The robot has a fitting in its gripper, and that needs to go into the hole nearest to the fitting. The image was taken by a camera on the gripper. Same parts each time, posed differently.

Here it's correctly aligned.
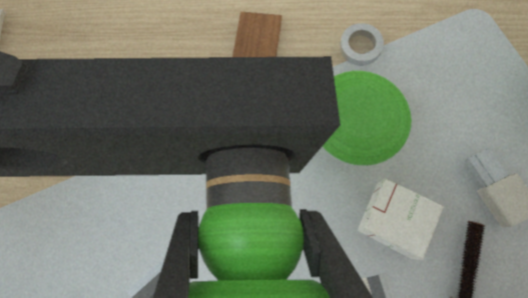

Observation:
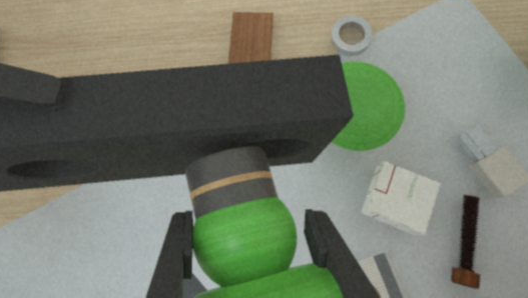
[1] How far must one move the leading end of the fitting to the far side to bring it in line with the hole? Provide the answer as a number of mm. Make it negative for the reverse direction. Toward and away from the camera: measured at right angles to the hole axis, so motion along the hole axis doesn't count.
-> 10.6
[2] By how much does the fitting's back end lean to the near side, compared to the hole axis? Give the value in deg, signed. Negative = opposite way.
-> -1
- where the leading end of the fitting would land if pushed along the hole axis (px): [222, 146]

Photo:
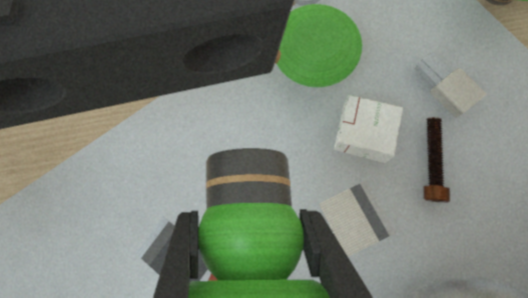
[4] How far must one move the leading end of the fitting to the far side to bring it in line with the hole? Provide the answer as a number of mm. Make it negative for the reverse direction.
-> 4.9
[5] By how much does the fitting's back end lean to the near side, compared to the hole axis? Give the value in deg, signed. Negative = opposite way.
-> 2
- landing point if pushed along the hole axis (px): [218, 49]

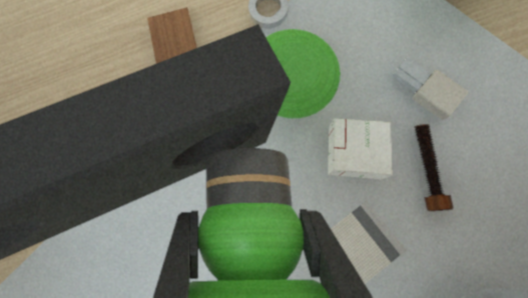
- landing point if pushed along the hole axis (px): [236, 137]

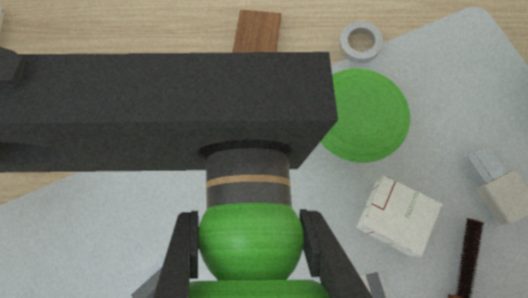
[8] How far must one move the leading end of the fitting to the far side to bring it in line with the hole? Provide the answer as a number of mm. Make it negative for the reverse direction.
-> 0.0
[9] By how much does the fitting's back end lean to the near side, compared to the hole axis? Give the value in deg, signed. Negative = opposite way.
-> 0
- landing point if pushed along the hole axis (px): [246, 152]

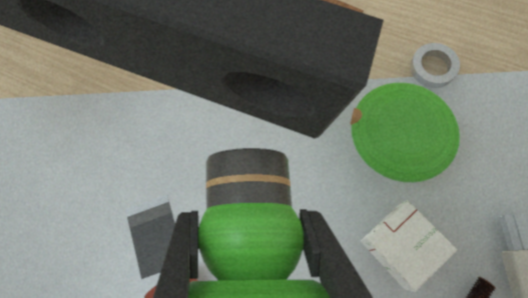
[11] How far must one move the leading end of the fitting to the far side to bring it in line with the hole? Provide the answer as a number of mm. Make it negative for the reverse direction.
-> -6.0
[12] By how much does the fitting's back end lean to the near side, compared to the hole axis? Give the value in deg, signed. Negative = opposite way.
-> 2
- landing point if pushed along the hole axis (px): [265, 104]

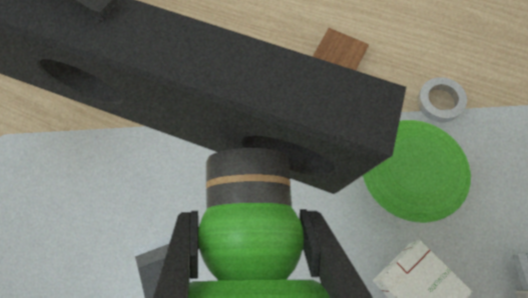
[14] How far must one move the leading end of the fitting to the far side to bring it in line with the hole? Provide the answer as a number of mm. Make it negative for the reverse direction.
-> -0.3
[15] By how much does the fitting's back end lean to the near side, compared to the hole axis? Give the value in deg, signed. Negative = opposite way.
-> -1
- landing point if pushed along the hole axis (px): [251, 144]

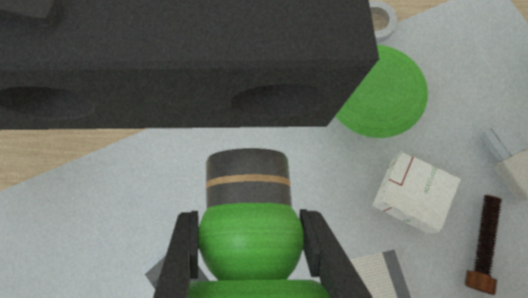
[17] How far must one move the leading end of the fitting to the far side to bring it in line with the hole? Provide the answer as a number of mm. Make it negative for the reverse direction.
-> -5.9
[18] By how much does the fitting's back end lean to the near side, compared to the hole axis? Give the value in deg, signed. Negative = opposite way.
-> 0
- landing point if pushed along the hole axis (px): [244, 112]
